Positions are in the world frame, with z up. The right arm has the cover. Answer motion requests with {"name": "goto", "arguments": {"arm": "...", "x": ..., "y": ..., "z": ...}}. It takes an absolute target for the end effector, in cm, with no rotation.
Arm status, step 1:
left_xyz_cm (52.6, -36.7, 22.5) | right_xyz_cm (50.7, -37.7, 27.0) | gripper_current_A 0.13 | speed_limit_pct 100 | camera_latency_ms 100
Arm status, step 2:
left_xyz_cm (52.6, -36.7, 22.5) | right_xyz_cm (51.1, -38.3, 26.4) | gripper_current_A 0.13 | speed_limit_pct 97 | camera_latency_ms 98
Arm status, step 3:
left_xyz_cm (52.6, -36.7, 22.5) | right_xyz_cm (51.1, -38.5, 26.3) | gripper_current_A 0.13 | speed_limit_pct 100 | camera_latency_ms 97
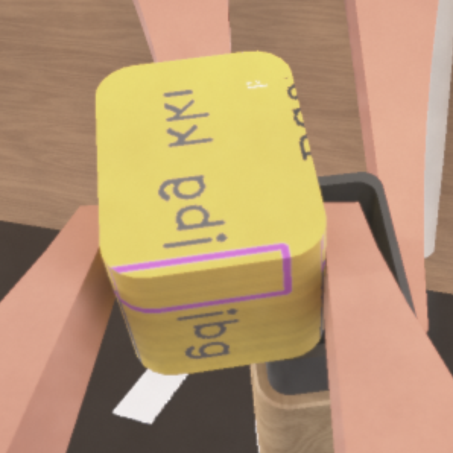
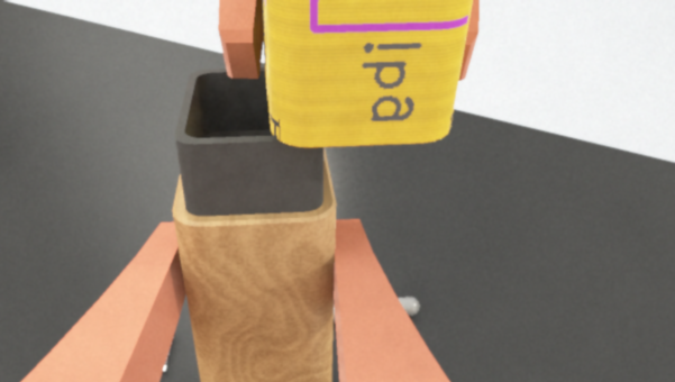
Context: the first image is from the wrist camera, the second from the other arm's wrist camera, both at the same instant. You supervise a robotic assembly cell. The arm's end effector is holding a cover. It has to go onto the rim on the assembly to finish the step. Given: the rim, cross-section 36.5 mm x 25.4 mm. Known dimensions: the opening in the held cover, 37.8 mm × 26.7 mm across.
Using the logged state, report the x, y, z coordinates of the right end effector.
(51.1, -38.5, 26.3)
